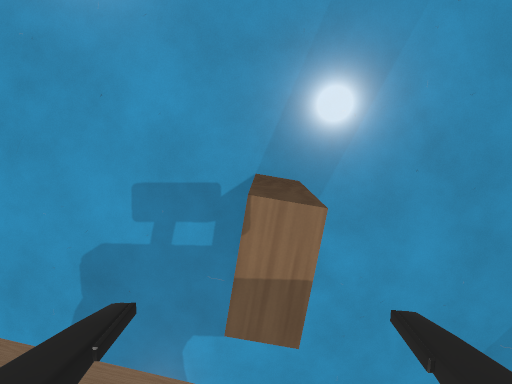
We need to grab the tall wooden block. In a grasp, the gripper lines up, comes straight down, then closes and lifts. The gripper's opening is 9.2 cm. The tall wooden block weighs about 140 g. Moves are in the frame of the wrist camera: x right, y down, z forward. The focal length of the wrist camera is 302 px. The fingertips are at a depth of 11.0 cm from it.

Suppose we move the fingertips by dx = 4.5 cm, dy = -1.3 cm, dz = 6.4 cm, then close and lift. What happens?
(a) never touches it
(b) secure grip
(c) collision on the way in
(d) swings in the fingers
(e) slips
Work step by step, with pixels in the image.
Open fingertips: [258, 243] and [419, 247]
Their height above the table: 6.2 cm
Way in: a finger hits the tall wooden block at [252, 280].
Answer: c
